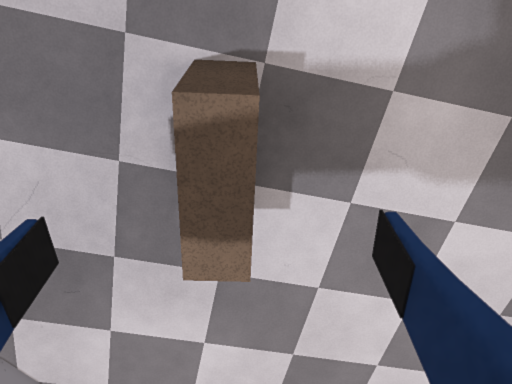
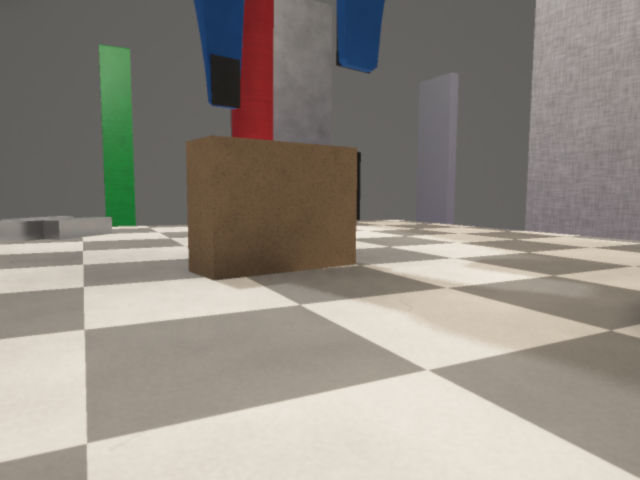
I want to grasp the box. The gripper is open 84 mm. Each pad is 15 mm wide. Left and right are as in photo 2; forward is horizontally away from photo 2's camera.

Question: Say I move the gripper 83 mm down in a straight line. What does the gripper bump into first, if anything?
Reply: The table
